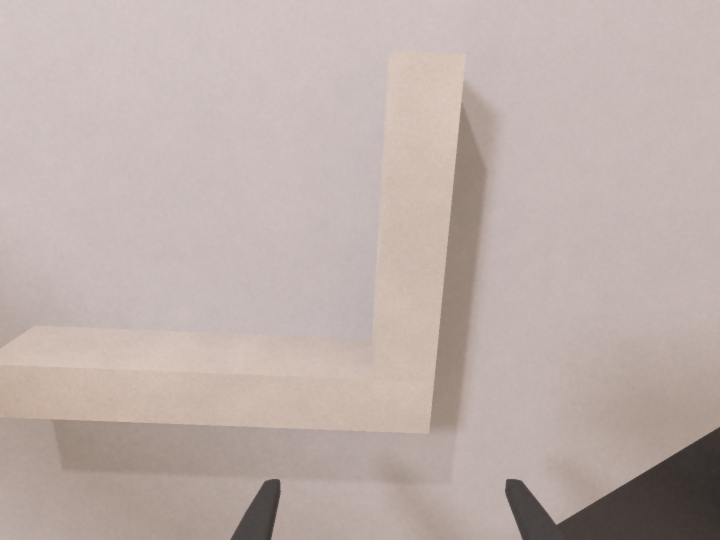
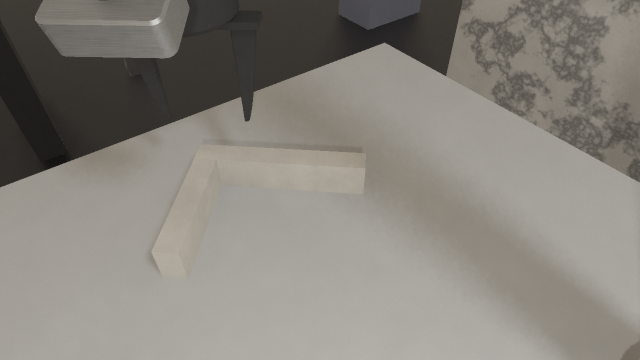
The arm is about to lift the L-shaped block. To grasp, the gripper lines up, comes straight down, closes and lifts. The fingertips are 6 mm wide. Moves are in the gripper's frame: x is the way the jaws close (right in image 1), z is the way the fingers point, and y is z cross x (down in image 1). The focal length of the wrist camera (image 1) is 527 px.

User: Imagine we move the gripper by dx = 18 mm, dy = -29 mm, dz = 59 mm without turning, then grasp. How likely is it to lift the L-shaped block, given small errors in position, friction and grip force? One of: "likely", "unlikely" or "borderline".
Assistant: likely

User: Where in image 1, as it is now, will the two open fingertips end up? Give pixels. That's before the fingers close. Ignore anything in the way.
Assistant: (342, 323) and (516, 323)

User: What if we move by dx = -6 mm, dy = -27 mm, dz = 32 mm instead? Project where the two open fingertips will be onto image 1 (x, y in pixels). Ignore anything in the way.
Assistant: (274, 357) and (471, 357)

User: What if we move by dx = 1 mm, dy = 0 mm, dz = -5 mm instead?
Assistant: (280, 496) and (511, 496)
